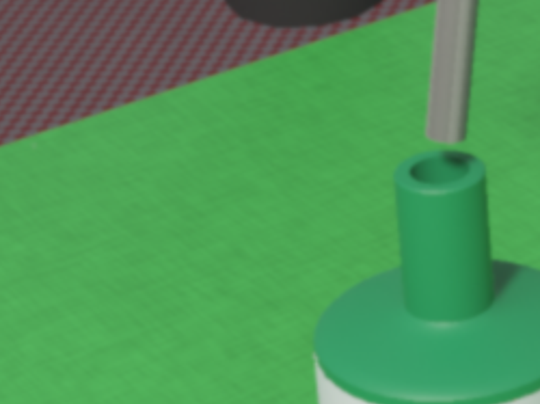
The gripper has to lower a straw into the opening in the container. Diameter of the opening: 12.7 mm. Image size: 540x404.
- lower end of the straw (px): x=446, y=136
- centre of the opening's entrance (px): x=439, y=170
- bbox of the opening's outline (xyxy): [409, 156, 469, 184]
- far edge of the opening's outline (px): x=438, y=156
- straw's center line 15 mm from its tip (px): x=452, y=67
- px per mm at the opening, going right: 4.8
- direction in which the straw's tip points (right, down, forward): [-0.10, 0.96, 0.27]
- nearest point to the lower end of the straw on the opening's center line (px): x=436, y=133
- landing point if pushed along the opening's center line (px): x=448, y=172
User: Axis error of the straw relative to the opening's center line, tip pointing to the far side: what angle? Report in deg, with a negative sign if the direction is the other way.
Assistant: -7
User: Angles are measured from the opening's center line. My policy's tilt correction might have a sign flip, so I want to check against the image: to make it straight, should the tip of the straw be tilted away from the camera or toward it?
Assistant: The tip should be tilted away from the camera.
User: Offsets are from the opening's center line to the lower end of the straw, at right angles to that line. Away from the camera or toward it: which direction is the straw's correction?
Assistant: Away from the camera.
